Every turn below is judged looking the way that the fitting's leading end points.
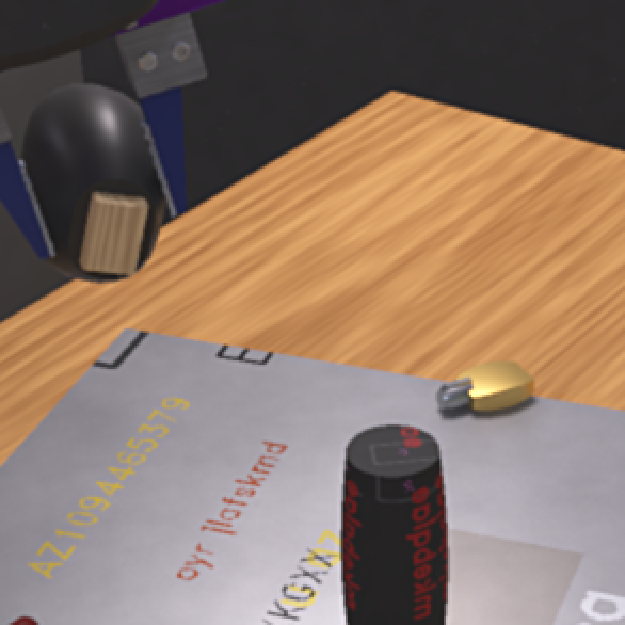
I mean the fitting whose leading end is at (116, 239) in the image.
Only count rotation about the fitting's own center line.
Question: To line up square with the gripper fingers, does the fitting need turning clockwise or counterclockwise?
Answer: Clockwise
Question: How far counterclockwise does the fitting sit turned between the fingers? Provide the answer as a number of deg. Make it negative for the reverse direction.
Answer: 27
